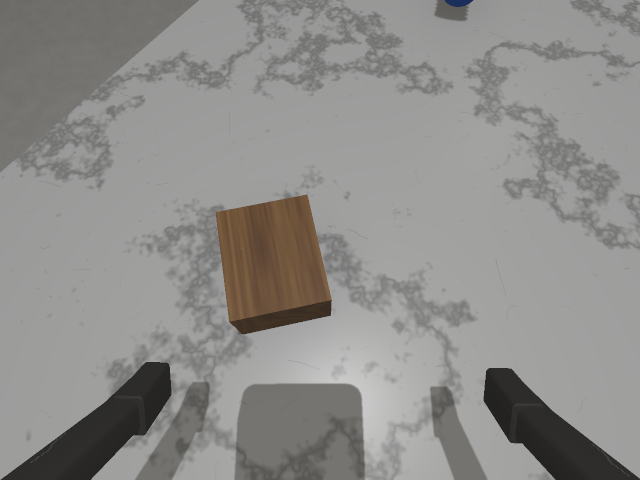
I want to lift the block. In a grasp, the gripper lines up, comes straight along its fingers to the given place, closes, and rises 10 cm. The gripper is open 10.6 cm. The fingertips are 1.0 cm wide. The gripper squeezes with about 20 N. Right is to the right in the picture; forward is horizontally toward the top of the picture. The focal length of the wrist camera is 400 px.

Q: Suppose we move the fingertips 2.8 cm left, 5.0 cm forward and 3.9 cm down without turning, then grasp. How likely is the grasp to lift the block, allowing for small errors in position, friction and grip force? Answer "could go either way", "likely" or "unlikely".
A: could go either way

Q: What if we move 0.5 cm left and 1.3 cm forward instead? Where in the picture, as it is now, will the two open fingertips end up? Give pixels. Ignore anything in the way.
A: (162, 341) and (463, 345)

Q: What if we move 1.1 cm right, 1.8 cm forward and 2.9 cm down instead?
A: (228, 340) and (479, 344)

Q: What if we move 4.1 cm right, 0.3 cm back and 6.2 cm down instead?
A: (301, 395) and (524, 399)
